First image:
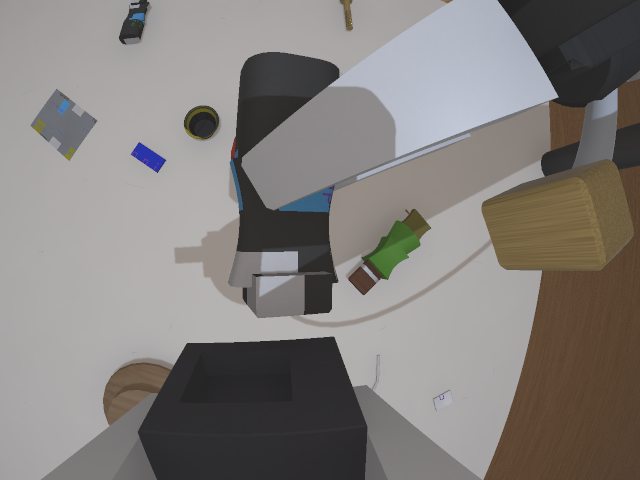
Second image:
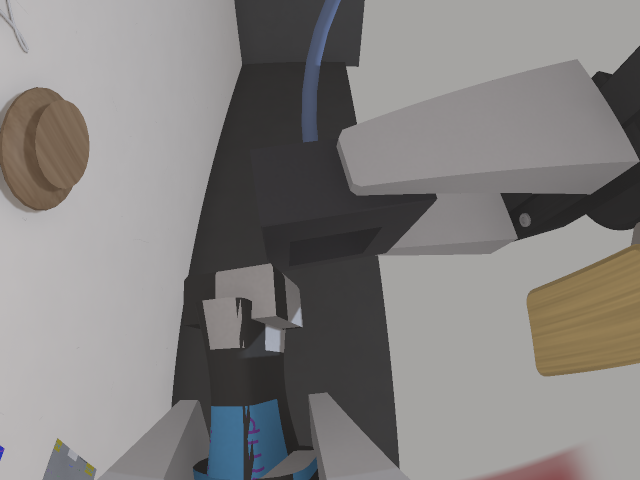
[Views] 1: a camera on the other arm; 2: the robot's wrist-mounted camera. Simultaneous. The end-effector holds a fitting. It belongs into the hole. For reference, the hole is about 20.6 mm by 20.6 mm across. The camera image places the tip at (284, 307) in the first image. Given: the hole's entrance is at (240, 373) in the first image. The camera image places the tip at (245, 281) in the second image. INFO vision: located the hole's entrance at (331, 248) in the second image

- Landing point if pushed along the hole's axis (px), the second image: (240, 251)
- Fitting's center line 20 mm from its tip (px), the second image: (251, 380)
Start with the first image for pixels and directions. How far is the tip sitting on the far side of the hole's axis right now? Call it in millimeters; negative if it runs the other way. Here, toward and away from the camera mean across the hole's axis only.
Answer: 19.9
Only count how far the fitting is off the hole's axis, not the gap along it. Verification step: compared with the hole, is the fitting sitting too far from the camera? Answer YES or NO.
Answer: YES
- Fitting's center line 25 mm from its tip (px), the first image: (284, 207)
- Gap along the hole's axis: 6.6 mm
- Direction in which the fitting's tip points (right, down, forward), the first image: [-0.02, 1.00, 0.04]
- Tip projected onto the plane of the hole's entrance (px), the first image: (285, 330)
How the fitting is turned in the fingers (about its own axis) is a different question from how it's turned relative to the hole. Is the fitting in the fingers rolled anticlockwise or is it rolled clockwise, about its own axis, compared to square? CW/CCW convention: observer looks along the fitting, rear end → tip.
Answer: Anticlockwise
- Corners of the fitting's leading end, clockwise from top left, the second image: (187, 276), (271, 263), (296, 285), (226, 295)
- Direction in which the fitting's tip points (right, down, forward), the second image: [-0.10, -0.92, 0.37]
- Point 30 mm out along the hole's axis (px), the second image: (359, 371)
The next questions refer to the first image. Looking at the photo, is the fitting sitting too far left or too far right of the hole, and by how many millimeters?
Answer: Too far right, 11.4 mm
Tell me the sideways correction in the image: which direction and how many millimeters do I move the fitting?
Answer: Left, 11.4 mm
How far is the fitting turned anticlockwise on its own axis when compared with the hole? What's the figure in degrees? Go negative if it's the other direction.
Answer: 16.4
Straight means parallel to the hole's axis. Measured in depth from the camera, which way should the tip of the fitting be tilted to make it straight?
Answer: Away from the camera
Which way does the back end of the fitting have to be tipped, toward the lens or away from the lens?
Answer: Toward the lens
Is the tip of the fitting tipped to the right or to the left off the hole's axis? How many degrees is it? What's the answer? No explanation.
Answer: 4.2° left
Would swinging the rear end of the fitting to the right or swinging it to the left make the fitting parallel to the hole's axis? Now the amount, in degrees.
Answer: 4.2° left
